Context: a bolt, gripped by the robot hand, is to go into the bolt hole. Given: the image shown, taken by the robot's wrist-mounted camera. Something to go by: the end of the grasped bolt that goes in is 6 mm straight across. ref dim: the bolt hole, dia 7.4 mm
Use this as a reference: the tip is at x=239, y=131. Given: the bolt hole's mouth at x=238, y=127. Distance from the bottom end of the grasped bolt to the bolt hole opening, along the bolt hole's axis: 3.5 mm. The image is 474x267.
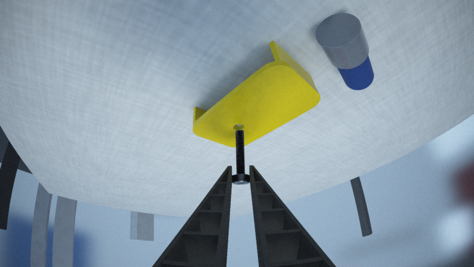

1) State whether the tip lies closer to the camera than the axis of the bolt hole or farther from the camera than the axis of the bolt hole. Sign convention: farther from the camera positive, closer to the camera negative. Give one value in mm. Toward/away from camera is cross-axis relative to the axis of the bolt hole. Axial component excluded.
0
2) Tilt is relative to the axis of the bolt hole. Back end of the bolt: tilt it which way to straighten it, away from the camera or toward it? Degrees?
Toward the camera, 6.3°
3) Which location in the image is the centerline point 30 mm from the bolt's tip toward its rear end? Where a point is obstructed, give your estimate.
x=240, y=173
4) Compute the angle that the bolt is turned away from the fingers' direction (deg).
55.7°
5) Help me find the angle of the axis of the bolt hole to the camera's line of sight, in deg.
58.0°
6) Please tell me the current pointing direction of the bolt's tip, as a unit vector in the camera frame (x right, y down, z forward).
[-0.02, -0.91, 0.41]
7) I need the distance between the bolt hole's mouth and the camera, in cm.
14.5 cm
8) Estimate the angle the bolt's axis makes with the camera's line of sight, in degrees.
65.5°
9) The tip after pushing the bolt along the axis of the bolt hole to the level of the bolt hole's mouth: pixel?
x=239, y=127
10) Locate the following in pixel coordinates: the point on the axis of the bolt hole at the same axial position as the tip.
x=239, y=131
